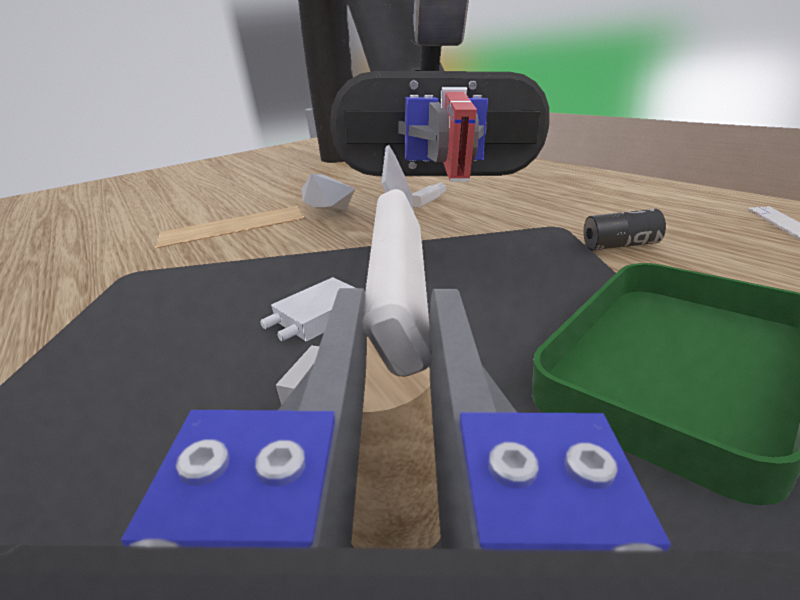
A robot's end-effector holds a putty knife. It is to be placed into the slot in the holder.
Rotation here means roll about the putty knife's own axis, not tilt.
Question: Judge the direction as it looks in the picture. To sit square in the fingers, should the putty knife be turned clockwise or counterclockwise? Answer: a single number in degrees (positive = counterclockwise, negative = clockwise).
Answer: -25

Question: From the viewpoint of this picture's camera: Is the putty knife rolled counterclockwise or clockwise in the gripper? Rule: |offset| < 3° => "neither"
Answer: Counterclockwise

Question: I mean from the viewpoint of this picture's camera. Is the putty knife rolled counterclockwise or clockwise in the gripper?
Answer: Counterclockwise

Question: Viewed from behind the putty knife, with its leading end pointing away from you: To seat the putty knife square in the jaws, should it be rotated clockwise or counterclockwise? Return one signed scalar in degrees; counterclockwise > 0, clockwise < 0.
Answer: -25
